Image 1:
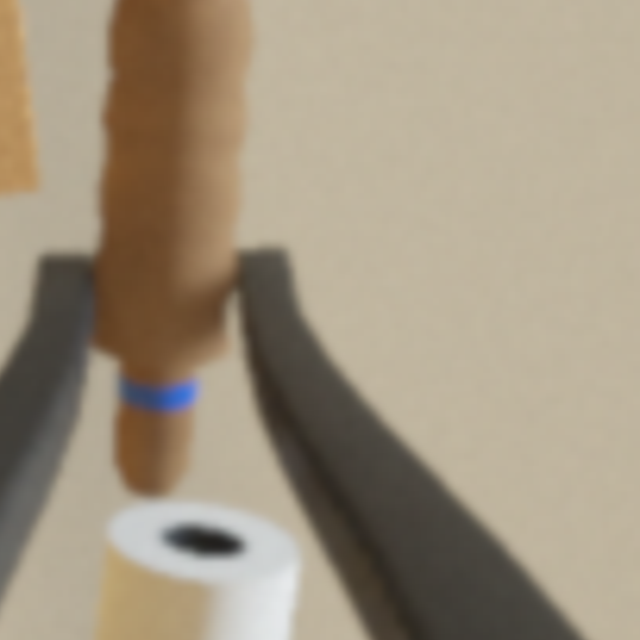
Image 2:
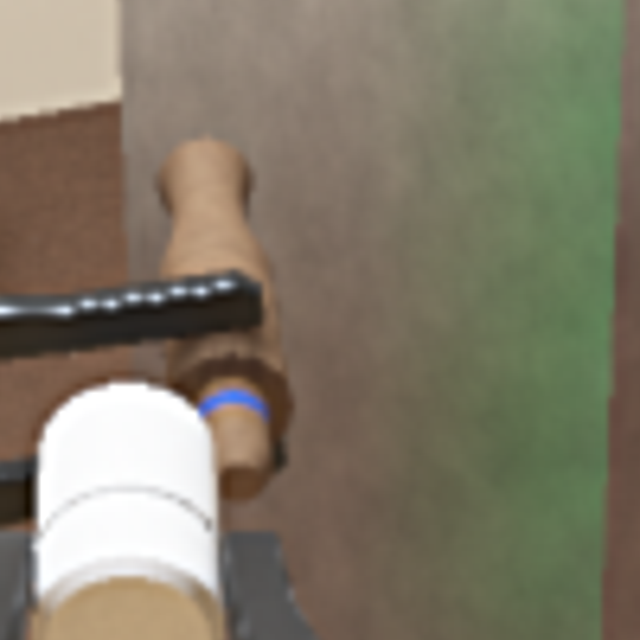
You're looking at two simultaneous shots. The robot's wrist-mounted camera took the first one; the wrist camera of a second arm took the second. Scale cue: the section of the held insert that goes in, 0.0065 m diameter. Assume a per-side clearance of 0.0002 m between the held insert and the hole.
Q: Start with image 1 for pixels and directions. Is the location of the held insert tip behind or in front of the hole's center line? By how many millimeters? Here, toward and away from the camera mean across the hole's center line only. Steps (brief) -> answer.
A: Image 1: tip at (149,488), hole at (203,540)
Image 2: tip at (238,483), hole at (128,459)
Let g be the gap along the axis, d the offset away from image 1's camera, and s the offset to the right in image 1
s ≈ -4.9 mm
In image 1 it looks 3.6 mm out along the axis: 0.92 g + 0.39 d + 0.01 s = 3.6
In image 2 it looks 9.6 mm across the axis (right is positive): 0.97 d - 0.23 s = 9.6
Solving: g = 0.3 mm, d = 8.7 mm
=> Behind, 8.7 mm
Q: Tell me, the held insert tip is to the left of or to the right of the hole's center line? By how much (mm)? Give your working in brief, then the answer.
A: Tip at (149,488), hole at (203,540)
Gap along the axis ≈ 0.2 mm
Pushed straight in, it lands at (149,491)
Its miss has a component of 60.6 px to the left
Scale that way ≈ 12.48 px/mm
Offset = 60.6 / 12.48 = 4.9 mm
=> Left, 4.9 mm
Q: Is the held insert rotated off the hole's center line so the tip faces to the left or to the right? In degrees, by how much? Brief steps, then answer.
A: Tip at (149,488)
30 mm back along its center line: (173,138)
If it were straight, that would be at (197,138)
The difference has a component of 23.5 px to the left
At about 12.71 px/mm, that's 23.5 / 12.71 = 1.8 mm
Its rear end leans asin(1.8 / 30) = 3° that way, so its tip points to the right
=> Right, 3°
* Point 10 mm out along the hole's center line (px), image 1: (220,422)
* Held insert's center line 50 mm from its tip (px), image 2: (210,229)
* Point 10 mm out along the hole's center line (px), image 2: (128,394)
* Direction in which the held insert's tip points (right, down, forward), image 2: [0.02, 0.52, -0.85]
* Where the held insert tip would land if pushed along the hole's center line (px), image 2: (238,485)
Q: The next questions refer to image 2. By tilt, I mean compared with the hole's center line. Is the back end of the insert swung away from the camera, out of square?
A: Yes
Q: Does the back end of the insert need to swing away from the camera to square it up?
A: No
